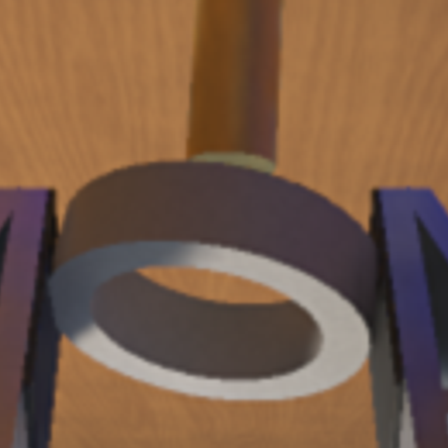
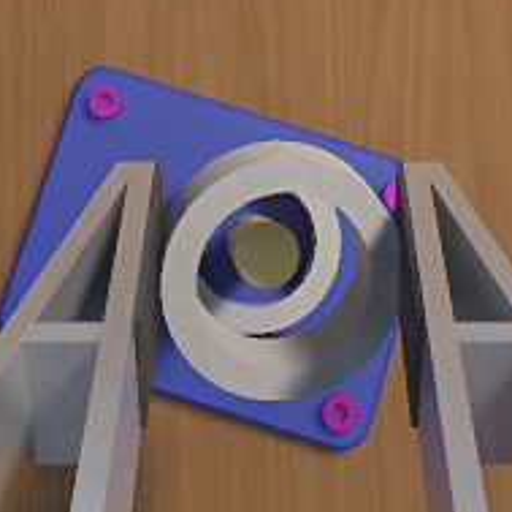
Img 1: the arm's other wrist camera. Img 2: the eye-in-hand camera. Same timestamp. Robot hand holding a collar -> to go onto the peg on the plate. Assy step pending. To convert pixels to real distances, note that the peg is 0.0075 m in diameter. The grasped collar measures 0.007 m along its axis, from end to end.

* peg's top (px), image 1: (230, 165)
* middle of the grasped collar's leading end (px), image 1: (221, 247)
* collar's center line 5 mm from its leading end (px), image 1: (211, 299)
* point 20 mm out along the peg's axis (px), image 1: (218, 405)
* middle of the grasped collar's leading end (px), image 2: (273, 256)
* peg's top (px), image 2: (266, 254)
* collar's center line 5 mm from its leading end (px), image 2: (280, 272)
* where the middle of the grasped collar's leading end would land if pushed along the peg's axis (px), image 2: (270, 253)
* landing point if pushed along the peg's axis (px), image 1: (225, 166)
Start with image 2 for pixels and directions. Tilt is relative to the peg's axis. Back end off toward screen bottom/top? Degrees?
Toward screen bottom, 17°
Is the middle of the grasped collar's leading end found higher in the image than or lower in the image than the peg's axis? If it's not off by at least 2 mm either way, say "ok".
ok
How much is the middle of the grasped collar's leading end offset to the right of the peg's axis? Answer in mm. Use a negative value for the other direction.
0.4
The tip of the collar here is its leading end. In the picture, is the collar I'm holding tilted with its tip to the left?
Yes
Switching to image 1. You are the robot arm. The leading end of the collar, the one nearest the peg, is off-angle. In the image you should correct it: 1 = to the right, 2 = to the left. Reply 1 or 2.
2
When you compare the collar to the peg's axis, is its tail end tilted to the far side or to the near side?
near side
